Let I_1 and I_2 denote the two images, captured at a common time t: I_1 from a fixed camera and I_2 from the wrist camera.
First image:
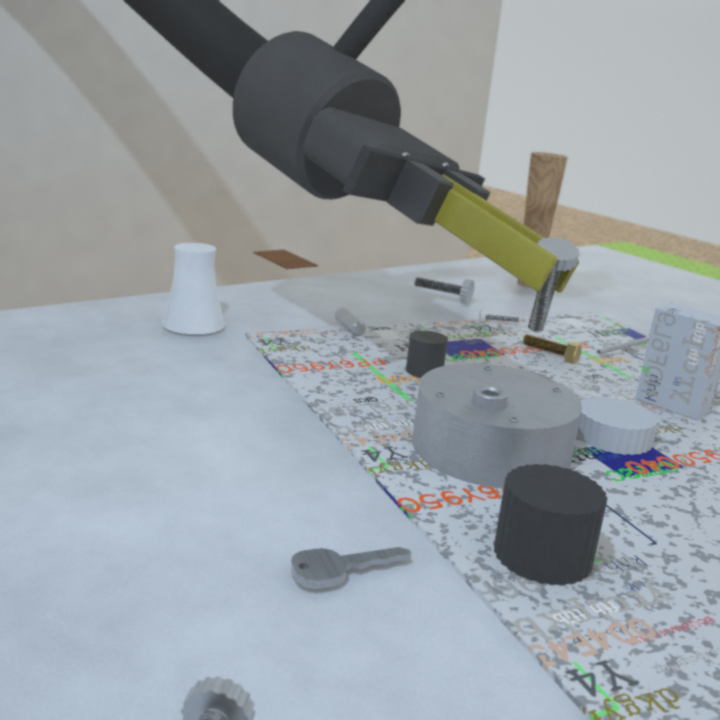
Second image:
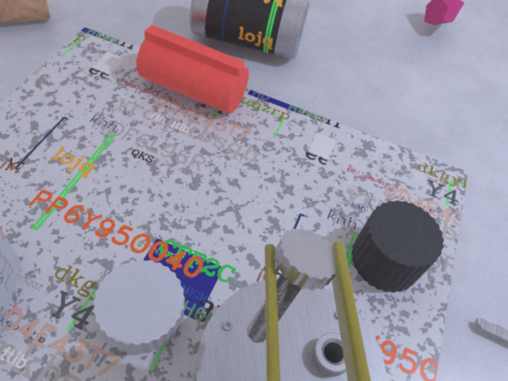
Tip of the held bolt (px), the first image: [535, 328]
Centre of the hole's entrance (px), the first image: [490, 391]
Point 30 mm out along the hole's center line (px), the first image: [500, 329]
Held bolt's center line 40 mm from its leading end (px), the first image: [555, 258]
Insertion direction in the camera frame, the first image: [-0.09, 0.93, 0.35]
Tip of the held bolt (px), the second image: [256, 333]
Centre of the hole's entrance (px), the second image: [334, 351]
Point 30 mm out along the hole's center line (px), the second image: [356, 325]
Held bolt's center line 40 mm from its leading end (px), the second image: [303, 263]
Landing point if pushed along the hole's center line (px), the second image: [248, 353]
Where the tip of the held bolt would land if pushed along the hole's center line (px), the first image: [527, 373]
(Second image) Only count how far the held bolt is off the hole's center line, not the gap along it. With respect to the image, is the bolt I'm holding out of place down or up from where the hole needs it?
down
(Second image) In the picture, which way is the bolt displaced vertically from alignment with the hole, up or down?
Down
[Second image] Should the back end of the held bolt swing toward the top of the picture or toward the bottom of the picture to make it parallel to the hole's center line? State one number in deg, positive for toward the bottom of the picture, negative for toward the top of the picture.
13
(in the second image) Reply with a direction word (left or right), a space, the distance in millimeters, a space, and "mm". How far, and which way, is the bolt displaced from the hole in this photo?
left 34.9 mm
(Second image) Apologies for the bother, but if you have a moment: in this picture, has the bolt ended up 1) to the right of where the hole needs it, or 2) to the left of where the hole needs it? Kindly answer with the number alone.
2
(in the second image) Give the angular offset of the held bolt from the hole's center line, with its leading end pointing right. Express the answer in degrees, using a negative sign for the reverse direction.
-14
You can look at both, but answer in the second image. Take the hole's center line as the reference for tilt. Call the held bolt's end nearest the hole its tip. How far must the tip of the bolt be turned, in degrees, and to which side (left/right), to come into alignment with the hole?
14 degrees, right
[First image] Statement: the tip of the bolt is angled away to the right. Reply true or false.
false
